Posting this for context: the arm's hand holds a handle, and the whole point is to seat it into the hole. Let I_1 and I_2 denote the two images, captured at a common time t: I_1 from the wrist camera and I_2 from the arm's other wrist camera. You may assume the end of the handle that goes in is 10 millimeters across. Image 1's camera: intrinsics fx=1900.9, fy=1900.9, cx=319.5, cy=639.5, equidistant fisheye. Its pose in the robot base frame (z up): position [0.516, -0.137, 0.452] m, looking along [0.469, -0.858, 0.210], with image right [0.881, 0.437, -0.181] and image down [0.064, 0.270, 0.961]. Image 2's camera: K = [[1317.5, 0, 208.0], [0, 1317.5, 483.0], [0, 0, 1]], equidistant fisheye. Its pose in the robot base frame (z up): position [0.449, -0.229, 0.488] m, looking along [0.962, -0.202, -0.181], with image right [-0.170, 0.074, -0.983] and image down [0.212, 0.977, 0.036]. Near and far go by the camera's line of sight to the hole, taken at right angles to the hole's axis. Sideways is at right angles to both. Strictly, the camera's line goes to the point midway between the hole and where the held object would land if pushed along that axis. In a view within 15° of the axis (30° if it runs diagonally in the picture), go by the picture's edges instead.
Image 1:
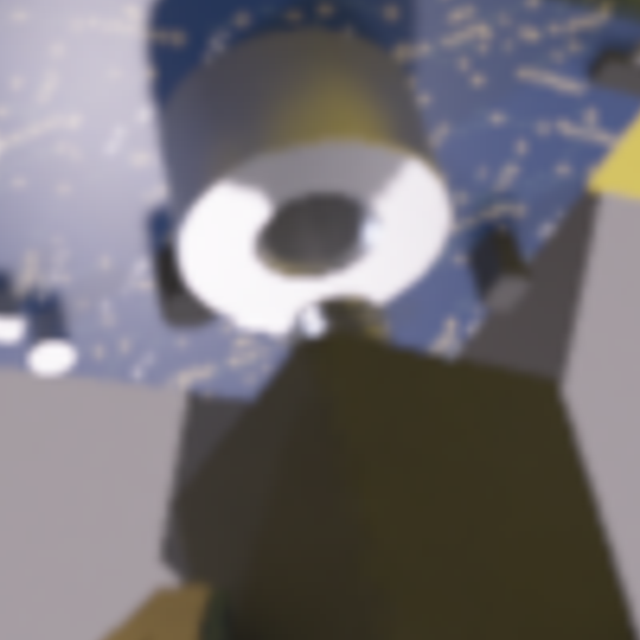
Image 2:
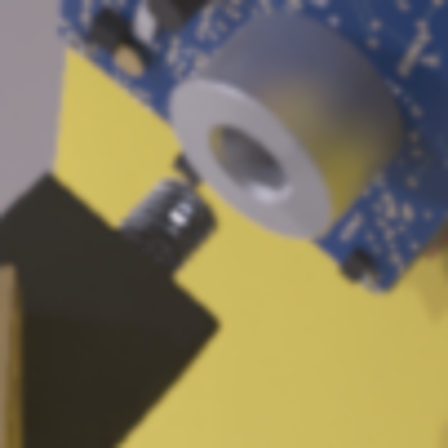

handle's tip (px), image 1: (335, 322)
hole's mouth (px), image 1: (316, 237)
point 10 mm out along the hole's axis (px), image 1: (337, 317)
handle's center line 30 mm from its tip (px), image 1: (403, 592)
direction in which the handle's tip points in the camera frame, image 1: [-0.19, -0.86, 0.48]
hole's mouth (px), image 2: (248, 164)
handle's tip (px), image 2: (191, 204)
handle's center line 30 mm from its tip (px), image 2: (31, 373)
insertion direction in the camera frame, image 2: [0.63, -0.73, 0.27]
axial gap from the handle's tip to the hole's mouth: 9.0 mm
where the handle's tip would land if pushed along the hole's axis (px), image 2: (235, 158)
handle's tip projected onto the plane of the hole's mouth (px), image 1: (316, 251)

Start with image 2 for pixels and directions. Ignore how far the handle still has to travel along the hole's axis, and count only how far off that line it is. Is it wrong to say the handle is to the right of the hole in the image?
Yes
